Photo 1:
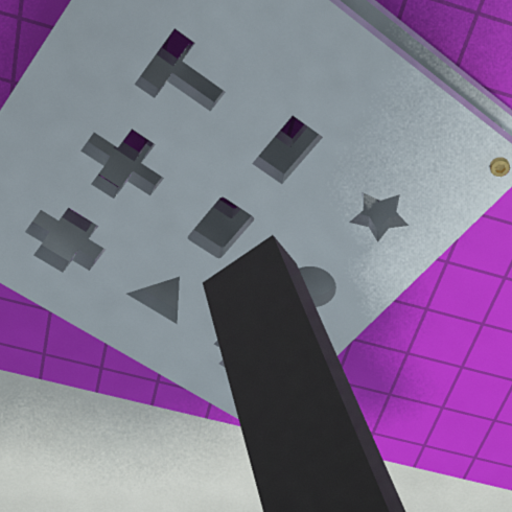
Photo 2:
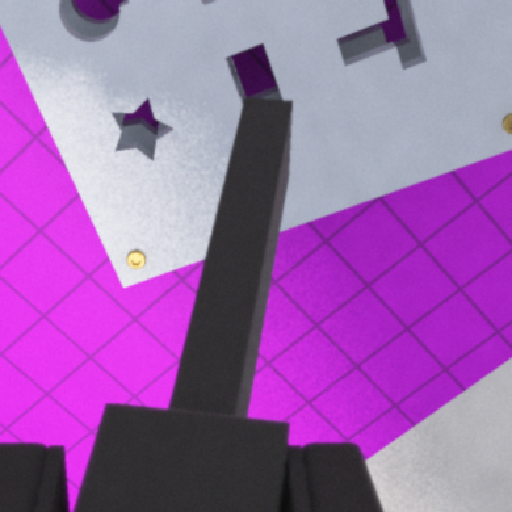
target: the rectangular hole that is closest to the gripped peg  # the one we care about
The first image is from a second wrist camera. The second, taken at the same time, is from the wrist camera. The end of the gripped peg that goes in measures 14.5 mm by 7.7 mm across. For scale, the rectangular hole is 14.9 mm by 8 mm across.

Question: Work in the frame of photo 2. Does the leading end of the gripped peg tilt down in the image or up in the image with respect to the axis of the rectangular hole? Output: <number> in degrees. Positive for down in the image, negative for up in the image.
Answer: -17
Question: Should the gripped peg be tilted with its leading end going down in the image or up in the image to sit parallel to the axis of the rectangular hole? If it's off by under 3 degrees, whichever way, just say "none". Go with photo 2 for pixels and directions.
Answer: Down
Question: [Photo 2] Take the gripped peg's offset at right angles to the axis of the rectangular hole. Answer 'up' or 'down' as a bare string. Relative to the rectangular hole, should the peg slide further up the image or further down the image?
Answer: down
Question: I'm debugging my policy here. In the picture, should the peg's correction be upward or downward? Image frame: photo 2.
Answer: Downward
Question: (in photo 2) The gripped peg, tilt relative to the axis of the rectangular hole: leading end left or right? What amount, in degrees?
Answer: 9 degrees right
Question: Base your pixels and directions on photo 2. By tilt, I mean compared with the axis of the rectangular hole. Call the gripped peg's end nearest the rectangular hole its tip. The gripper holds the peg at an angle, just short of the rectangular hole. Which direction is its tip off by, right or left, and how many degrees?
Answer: Right, 9 degrees
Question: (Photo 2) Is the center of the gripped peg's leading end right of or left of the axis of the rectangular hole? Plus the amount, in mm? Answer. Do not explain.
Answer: 0 mm
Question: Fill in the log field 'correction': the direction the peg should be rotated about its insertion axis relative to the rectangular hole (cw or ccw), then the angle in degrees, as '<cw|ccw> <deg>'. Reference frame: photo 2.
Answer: ccw 21
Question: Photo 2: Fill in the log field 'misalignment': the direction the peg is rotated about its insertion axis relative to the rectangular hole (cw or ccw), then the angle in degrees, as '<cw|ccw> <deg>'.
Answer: cw 21
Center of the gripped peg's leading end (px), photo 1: (250, 272)
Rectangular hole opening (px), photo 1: (287, 150)
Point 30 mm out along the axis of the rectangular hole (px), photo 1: (270, 224)
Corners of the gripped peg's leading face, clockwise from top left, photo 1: (202, 282), (272, 234), (296, 263), (227, 309)
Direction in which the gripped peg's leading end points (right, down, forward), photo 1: [-0.31, -0.49, 0.82]
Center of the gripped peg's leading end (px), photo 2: (267, 138)
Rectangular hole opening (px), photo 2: (256, 85)
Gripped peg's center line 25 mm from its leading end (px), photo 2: (247, 234)
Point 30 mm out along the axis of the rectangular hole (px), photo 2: (264, 128)
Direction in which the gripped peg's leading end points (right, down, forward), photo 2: [0.16, -0.71, 0.68]
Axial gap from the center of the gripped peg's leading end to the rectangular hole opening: 44 mm
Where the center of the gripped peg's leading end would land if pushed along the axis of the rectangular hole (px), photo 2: (255, 73)
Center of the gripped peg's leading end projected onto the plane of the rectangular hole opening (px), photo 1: (278, 156)
